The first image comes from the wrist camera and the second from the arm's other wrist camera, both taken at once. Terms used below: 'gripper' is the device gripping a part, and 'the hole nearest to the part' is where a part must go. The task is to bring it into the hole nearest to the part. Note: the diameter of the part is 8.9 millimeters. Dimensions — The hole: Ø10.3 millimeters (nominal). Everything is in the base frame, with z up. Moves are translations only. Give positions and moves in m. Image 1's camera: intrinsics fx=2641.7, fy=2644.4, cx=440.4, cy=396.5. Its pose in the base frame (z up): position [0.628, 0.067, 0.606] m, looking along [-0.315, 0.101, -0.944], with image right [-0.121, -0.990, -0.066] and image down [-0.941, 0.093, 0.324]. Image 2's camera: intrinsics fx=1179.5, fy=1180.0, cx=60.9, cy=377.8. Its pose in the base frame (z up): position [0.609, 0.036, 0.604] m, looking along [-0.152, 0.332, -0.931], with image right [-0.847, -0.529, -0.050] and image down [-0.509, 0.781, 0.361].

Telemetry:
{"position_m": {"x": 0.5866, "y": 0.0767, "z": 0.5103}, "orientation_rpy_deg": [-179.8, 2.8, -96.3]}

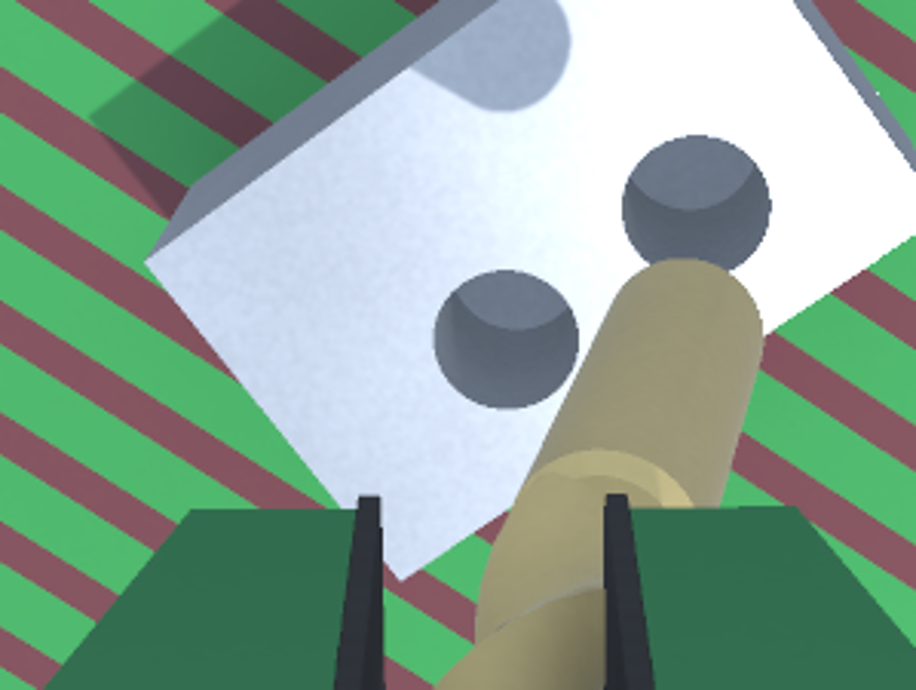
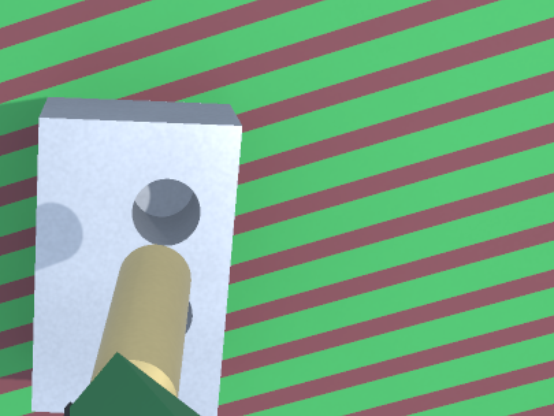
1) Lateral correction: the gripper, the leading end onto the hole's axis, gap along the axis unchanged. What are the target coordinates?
{"x": 0.5845, "y": 0.0755, "z": 0.5103}
